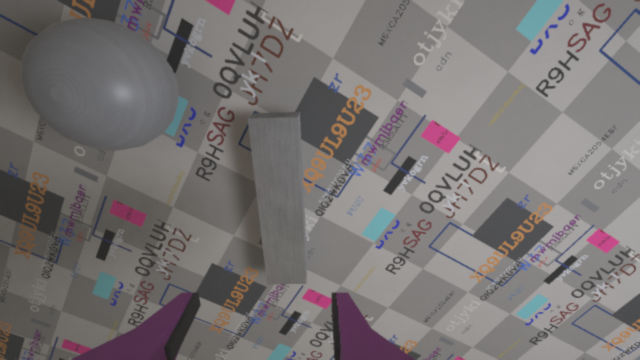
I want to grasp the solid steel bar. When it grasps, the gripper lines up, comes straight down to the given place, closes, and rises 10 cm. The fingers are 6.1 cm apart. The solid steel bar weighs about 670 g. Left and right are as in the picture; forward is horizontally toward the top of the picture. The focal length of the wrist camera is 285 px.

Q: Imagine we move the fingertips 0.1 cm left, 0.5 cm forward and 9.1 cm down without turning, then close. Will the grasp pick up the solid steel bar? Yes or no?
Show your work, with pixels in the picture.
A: Open fingertips: (243, 201) and (324, 201)
Their height above the table: 0.7 cm
Way in: clear.
The fingers overlap it by 1.4 cm from their tips.
Width at the pads: 3.1 cm
Once gripped, the pads press on it head-on.
Weight: about 670 g
Center of mass: (282, 204), 0.1 cm horizontally from the middle of where it's gripped
The pads can hold that.
Answer: Yes

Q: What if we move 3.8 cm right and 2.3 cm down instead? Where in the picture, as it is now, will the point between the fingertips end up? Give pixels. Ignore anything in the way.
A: (342, 265)

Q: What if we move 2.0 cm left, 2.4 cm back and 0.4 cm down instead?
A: (230, 329)

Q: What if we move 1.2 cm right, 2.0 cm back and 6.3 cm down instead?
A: (300, 251)

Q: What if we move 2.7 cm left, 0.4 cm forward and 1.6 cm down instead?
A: (217, 269)
